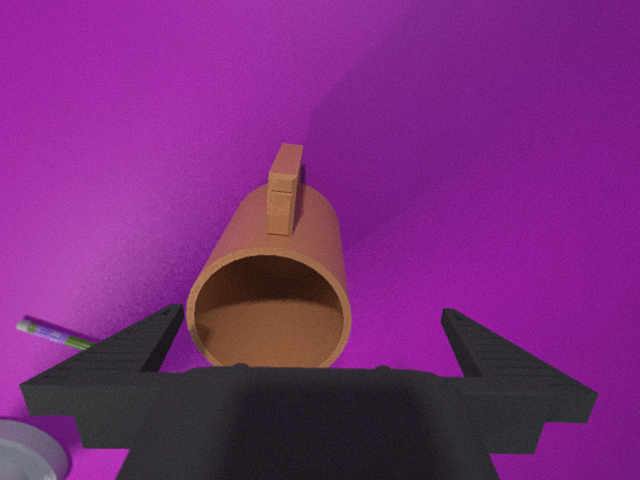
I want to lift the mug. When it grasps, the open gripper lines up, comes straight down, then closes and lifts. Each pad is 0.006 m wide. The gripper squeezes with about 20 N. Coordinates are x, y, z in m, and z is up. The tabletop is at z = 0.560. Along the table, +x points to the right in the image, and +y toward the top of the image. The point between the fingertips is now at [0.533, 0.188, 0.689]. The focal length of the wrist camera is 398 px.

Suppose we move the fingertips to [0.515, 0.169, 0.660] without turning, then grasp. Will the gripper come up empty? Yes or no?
No
